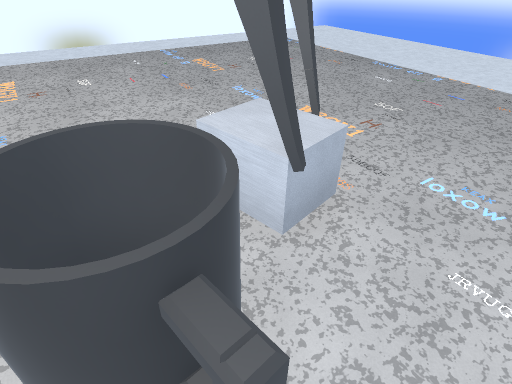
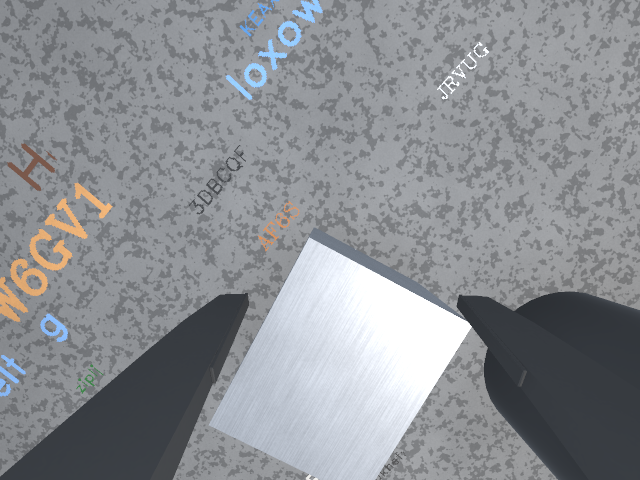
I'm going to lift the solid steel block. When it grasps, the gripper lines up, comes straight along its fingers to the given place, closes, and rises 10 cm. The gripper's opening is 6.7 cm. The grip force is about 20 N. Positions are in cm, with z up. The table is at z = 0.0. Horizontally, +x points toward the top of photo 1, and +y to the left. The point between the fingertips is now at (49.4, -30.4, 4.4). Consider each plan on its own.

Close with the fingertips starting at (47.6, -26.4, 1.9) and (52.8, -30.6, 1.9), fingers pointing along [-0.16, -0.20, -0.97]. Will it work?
Yes

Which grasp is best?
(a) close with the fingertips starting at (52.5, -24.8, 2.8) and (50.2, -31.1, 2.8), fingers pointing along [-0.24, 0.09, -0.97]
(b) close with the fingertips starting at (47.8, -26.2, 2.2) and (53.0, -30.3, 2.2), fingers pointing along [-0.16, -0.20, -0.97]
(b)

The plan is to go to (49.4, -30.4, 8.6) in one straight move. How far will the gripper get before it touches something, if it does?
All the way

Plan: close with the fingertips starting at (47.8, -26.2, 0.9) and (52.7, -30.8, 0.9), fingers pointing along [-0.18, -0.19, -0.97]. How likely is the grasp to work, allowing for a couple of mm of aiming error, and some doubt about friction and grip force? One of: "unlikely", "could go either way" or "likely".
likely

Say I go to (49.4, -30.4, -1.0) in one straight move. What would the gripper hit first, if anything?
The solid steel block
